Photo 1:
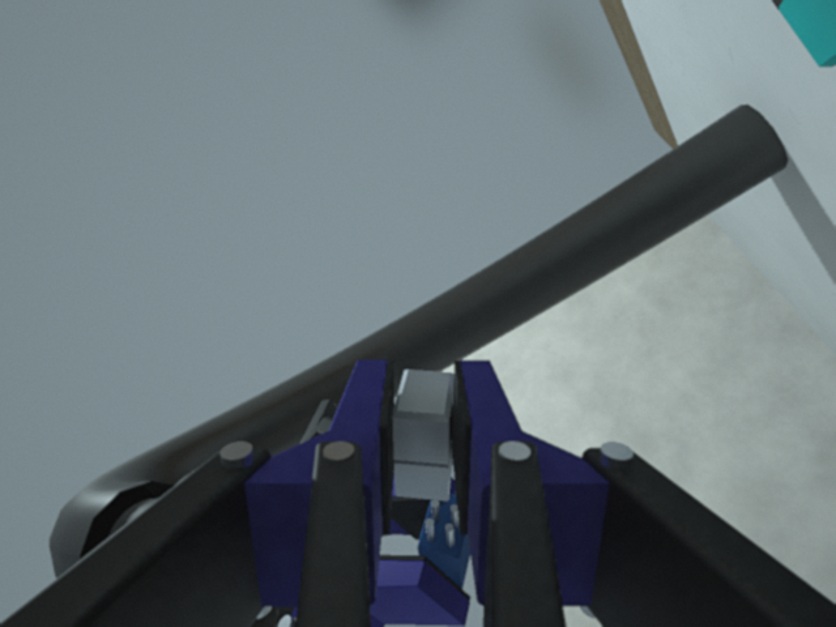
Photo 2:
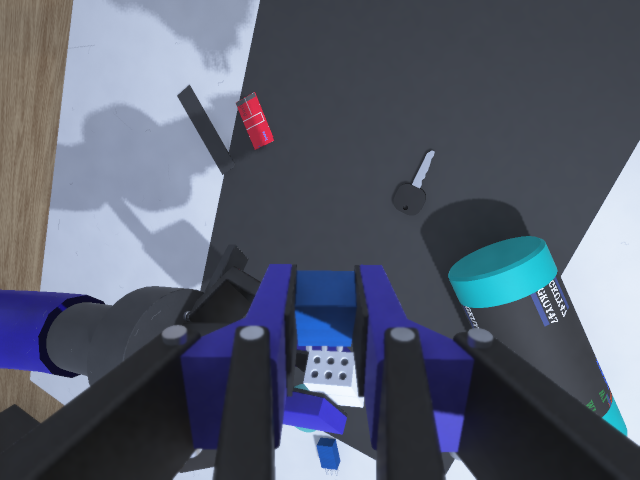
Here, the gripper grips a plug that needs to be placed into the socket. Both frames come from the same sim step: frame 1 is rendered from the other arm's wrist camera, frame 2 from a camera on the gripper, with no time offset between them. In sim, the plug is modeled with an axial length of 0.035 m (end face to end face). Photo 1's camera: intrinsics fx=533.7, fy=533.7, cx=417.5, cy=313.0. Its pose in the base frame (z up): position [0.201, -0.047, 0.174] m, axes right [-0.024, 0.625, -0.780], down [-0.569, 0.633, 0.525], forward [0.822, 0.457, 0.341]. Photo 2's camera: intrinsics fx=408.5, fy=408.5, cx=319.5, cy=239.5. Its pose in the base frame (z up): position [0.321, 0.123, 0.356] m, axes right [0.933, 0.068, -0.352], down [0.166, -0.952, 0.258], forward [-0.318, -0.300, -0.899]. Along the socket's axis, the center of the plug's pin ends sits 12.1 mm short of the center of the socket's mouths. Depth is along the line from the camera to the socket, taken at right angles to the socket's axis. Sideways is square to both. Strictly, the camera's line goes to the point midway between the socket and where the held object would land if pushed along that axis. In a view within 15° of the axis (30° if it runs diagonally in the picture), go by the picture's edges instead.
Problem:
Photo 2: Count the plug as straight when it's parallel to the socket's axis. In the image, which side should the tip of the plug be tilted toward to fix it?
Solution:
Right
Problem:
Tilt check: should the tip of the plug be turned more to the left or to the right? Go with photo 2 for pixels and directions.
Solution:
right
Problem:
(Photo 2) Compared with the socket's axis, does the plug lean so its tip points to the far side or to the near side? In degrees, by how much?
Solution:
Far side, 9°
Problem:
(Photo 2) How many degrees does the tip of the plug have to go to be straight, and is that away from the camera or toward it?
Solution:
9°, toward the camera
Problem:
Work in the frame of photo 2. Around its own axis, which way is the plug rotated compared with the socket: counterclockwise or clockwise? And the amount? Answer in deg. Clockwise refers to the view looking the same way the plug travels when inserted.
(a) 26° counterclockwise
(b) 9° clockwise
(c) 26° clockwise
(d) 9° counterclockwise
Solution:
d
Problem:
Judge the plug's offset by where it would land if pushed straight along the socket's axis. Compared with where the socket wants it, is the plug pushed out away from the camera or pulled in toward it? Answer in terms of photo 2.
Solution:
Pushed out
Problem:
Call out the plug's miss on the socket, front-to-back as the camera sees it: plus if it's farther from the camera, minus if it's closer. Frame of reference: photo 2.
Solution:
+3 mm
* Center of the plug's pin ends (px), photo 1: (444, 505)
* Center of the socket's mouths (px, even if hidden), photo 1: (426, 470)
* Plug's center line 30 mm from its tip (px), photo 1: (448, 554)
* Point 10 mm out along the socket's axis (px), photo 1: (427, 499)
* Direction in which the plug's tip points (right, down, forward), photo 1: [-0.08, -0.72, -0.69]
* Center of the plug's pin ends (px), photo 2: (324, 341)
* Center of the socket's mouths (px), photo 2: (329, 367)
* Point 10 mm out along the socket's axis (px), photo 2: (322, 356)
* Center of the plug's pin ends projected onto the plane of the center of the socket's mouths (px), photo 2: (332, 356)
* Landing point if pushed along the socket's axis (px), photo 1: (444, 470)
